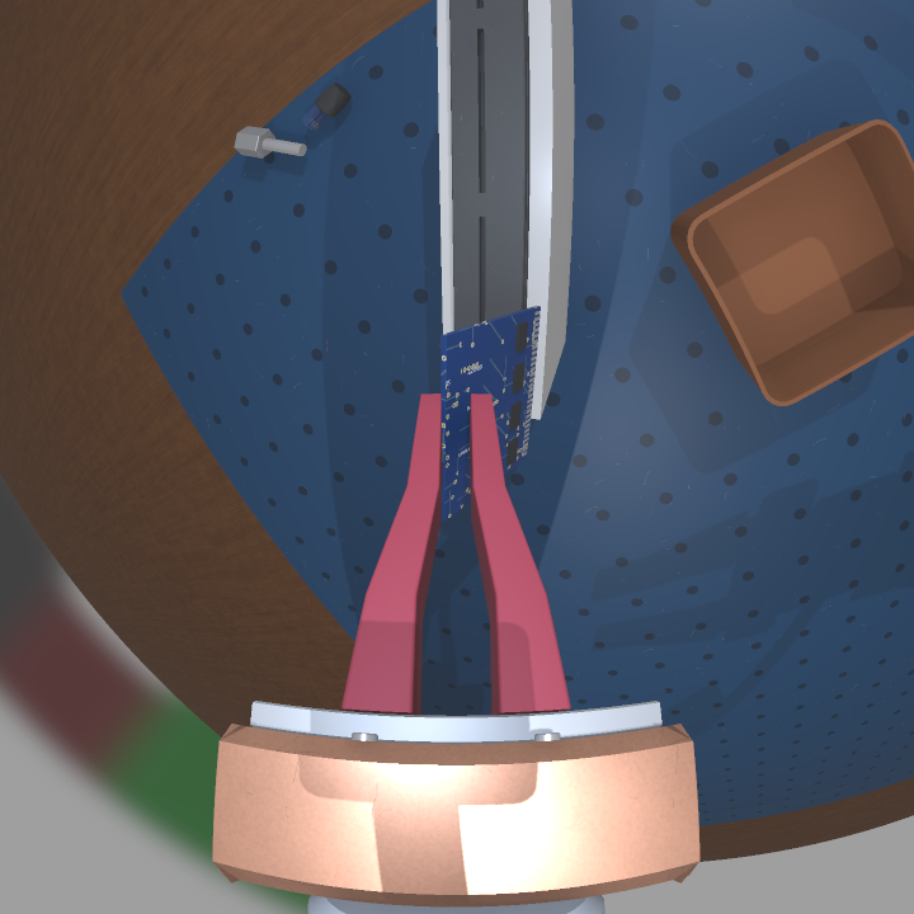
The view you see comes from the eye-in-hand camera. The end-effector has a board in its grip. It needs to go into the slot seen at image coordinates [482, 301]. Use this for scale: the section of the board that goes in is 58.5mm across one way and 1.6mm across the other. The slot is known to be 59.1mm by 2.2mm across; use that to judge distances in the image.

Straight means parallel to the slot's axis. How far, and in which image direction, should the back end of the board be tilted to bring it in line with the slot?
21° to the right
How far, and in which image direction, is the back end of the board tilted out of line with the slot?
21° to the left
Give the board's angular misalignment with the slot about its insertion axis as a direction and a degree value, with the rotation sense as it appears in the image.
clockwise 2 deg
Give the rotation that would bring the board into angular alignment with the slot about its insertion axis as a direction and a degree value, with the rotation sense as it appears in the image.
anticlockwise 2 deg
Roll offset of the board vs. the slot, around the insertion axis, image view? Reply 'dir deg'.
cw 2
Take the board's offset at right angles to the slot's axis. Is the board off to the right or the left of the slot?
It's off to the right.
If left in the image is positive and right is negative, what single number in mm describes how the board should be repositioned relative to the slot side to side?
+19.2 mm
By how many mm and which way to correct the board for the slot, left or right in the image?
19.2 mm left
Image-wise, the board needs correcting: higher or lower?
Higher
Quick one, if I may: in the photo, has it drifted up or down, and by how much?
Down, 28.8 mm
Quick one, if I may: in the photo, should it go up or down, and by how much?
Up, 28.8 mm
